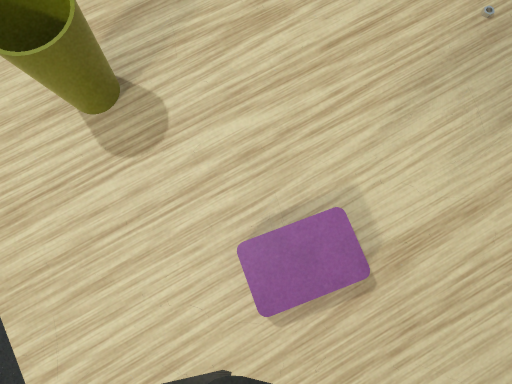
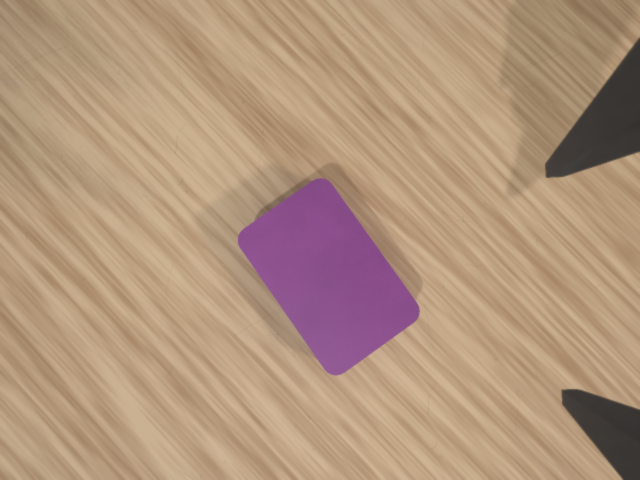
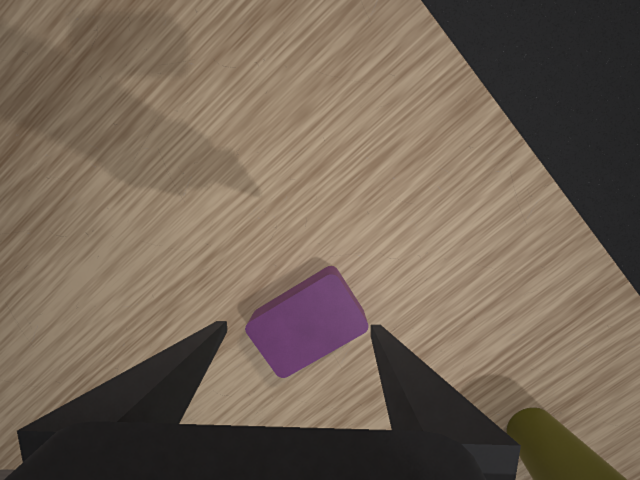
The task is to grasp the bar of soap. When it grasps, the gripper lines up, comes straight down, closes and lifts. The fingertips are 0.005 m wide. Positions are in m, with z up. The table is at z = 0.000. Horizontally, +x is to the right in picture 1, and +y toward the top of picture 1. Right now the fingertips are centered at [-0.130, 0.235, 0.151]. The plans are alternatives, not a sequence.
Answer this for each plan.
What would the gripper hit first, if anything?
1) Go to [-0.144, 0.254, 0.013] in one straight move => Nothing
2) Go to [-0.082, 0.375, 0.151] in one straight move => Nothing
